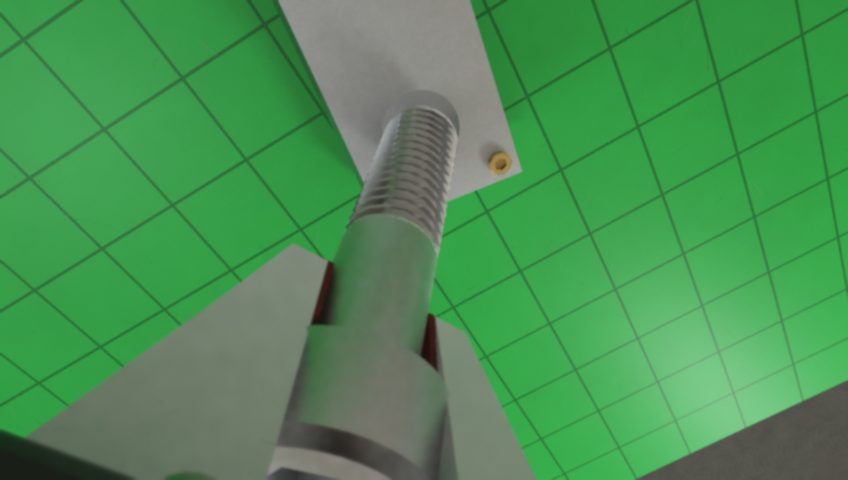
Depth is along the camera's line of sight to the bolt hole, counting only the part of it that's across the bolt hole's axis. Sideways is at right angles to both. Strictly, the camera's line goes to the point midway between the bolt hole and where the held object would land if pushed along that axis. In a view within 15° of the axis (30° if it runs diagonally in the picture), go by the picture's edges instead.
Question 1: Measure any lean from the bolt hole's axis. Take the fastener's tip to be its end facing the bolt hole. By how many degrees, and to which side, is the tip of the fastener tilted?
19° to the right

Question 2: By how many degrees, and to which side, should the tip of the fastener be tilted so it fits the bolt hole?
19° to the left

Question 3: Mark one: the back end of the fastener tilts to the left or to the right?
left

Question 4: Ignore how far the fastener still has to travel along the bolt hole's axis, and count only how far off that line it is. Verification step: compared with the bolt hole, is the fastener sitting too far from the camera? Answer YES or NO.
YES

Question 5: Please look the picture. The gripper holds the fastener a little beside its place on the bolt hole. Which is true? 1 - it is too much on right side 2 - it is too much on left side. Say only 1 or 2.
2

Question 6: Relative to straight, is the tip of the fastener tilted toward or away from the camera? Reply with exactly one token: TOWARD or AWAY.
TOWARD
